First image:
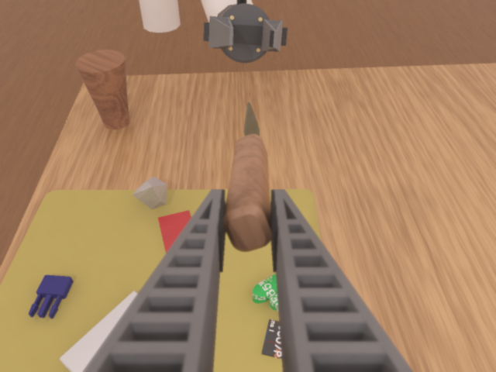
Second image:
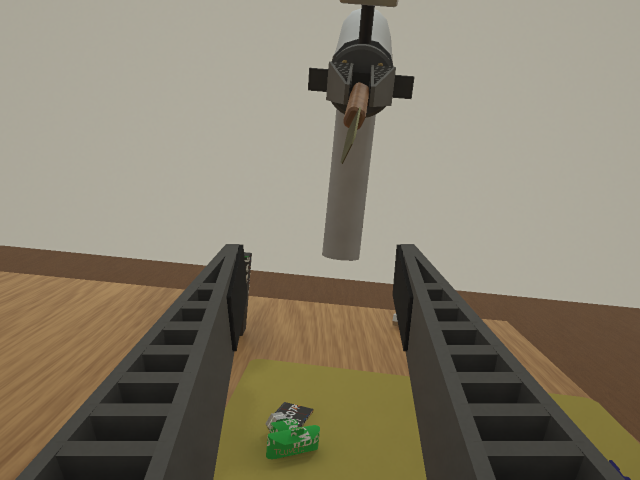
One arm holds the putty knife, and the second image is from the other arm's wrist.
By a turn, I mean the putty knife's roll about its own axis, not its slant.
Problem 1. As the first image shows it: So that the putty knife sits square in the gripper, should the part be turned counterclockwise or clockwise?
Clockwise
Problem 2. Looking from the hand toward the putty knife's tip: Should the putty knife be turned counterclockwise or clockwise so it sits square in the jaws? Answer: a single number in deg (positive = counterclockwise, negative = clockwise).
-21
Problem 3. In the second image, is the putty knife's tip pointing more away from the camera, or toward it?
Toward
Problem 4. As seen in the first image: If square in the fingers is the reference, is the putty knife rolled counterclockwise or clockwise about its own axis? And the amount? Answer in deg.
21 deg counterclockwise
